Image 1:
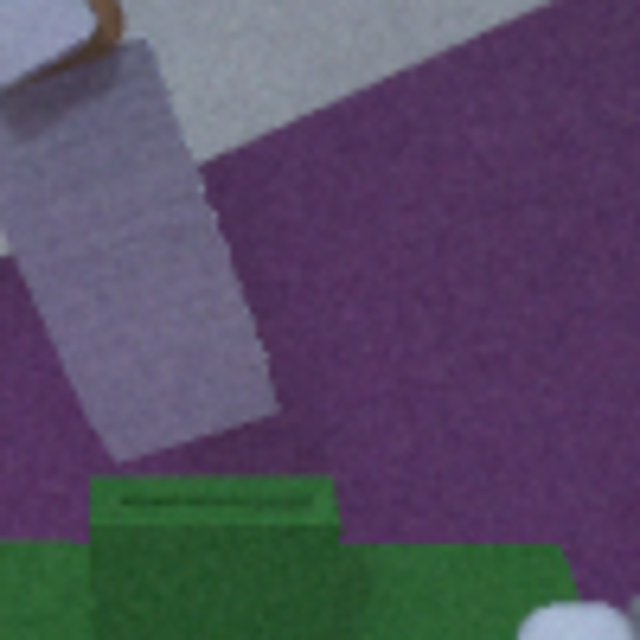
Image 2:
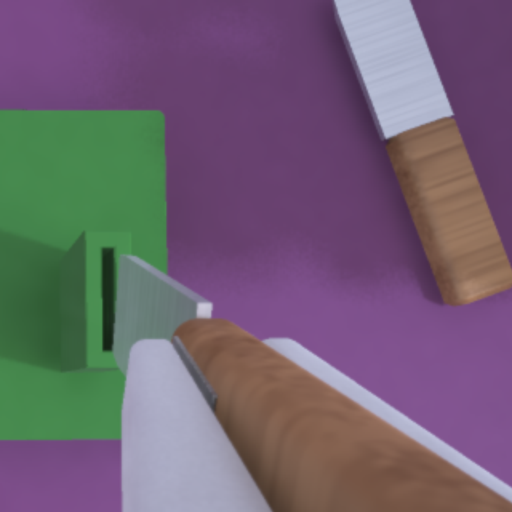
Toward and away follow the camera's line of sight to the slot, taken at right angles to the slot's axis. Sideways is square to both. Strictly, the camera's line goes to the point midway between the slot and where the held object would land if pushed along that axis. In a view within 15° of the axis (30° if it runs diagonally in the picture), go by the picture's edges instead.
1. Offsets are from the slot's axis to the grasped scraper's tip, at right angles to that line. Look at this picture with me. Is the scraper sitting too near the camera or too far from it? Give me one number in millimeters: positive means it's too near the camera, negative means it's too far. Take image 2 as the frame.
+1.5 mm
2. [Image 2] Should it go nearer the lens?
No
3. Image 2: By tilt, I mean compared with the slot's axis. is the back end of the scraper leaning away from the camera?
no
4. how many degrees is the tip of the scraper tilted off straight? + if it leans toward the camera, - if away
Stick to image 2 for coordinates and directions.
-11°
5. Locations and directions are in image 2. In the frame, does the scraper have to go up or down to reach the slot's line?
It has to go up in the frame.
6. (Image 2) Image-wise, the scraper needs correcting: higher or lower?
Higher
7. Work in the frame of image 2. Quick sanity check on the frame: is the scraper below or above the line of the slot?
Below
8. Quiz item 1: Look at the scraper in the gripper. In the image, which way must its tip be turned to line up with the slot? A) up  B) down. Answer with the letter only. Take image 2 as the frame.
B
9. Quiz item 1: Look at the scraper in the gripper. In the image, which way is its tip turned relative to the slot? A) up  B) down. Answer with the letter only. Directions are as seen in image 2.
A
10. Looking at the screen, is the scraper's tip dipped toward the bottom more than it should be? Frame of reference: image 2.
No
